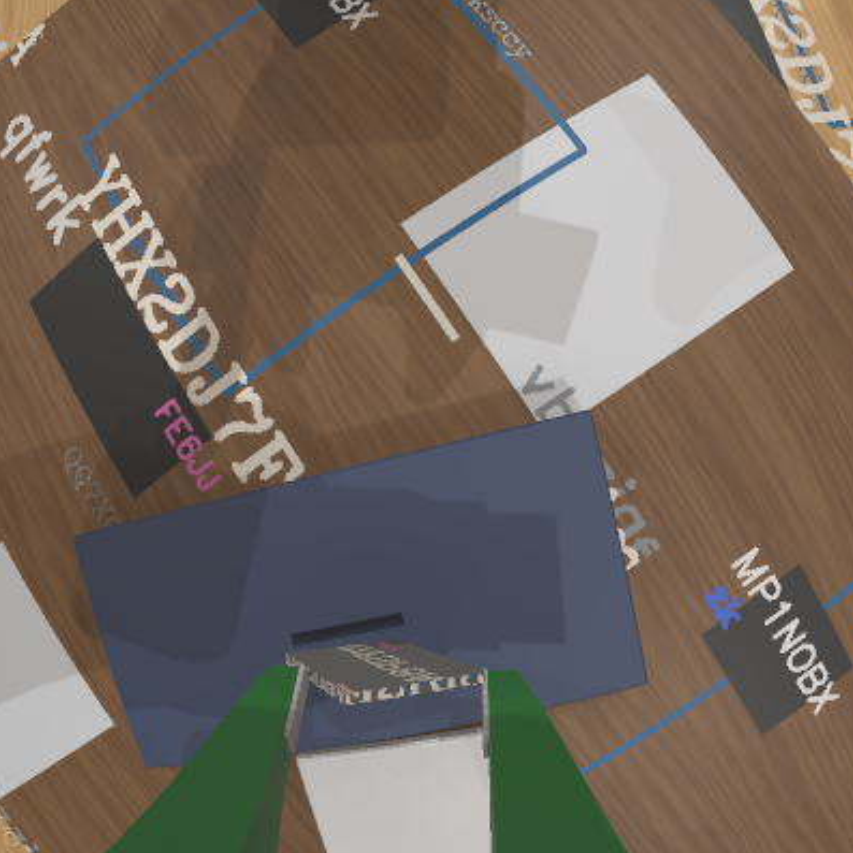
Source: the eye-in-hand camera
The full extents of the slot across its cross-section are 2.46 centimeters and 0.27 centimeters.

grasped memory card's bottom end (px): [344, 651]
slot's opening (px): [346, 630]
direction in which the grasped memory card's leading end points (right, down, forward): [-0.50, 0.06, 0.86]
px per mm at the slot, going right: 4.7
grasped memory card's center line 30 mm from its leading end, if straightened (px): [302, 710]
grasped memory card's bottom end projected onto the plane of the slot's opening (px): [355, 636]

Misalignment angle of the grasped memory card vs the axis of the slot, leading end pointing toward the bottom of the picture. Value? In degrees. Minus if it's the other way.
6

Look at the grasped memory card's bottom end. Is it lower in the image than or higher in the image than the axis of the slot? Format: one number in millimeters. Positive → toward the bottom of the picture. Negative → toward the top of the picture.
1.2

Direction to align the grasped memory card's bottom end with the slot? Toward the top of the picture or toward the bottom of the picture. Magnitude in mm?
up, 1.2 mm

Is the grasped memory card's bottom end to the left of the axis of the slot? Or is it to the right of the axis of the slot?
right

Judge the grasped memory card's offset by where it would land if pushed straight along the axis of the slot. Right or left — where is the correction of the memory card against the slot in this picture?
Left

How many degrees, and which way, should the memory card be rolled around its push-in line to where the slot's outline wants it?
13° counterclockwise.

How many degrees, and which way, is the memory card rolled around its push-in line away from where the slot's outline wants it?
13° clockwise.
